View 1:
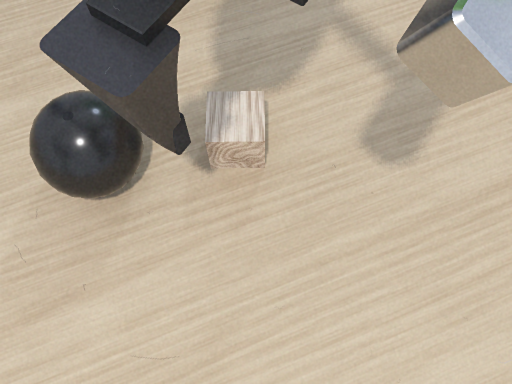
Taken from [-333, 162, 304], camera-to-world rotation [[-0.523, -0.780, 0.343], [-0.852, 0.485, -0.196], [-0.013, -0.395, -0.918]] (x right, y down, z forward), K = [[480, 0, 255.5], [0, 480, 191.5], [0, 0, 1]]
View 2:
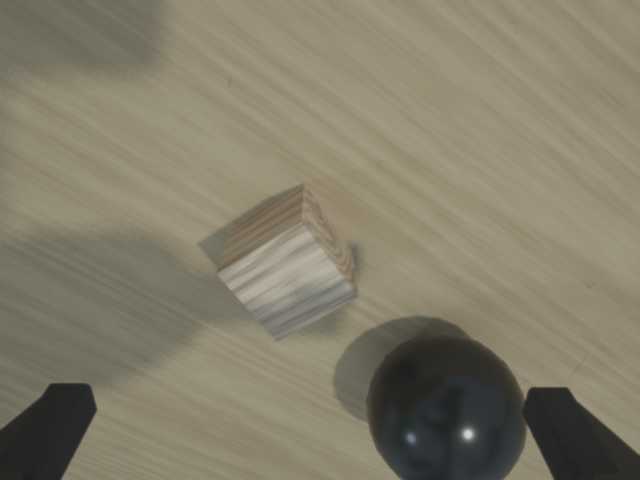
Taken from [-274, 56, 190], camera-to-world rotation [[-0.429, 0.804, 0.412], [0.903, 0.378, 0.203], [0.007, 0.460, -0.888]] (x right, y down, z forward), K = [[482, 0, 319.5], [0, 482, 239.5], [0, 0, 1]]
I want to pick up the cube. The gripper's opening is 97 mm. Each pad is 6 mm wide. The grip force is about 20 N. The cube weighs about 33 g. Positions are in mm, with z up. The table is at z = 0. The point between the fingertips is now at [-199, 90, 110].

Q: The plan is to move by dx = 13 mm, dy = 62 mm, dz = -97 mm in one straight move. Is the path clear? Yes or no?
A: No

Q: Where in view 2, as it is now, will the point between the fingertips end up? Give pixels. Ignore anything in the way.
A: [427, 297]

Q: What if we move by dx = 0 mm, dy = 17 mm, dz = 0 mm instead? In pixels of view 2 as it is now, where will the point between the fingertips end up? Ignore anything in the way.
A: [377, 421]

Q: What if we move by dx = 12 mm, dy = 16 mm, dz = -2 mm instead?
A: [348, 444]

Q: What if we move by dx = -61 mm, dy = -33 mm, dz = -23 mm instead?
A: [290, 60]
